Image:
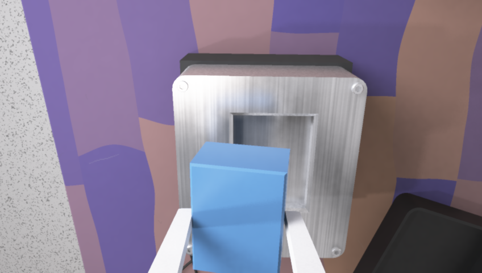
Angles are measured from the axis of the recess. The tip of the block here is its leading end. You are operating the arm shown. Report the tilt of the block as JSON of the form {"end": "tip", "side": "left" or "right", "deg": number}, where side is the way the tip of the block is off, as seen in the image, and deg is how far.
{"end": "tip", "side": "right", "deg": 10}
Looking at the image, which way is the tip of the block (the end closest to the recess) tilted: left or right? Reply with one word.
right
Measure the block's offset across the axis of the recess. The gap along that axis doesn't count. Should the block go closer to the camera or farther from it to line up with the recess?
Farther
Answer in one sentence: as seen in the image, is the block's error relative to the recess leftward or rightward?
Its error is leftward.
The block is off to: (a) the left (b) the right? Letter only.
a
